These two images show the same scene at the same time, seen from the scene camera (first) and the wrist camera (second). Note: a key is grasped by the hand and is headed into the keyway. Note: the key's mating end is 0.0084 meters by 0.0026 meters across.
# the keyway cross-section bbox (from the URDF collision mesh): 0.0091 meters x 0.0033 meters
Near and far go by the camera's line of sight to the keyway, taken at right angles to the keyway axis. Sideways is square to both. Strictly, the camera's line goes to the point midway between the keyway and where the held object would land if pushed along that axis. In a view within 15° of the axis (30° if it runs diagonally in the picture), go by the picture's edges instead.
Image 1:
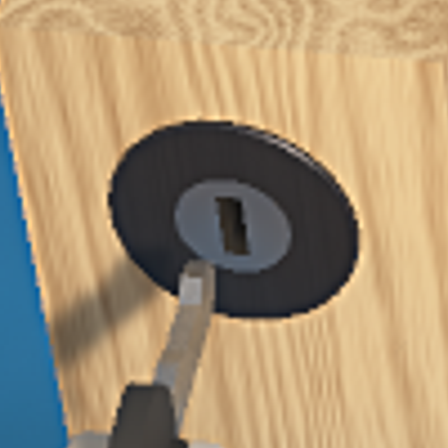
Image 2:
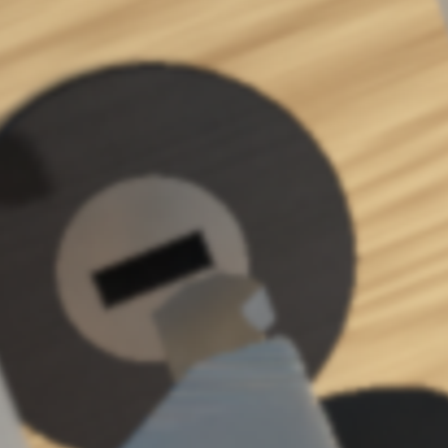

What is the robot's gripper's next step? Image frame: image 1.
Swing the key's tail end 3 deg left, pivoting on its tip. Shift the key 1.6 mm right and 2.8 mm to the far side. Then guide it straight in.
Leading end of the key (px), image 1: (203, 269)
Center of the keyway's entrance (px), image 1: (232, 226)
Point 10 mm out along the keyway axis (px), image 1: (214, 278)
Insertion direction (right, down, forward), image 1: [0.09, -0.73, 0.67]
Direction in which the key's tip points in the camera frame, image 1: [0.04, -0.73, 0.69]
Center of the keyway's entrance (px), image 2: (152, 269)
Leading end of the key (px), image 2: (208, 294)
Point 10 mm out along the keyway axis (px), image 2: (164, 307)
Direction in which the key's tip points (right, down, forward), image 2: [-0.17, -0.28, 0.94]
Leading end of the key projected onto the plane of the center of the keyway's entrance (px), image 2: (190, 248)
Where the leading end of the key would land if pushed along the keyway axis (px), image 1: (226, 205)
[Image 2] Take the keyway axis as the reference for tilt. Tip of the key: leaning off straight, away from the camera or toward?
Toward
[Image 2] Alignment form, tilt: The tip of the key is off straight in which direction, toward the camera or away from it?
The tip is off straight by 3° toward the camera.
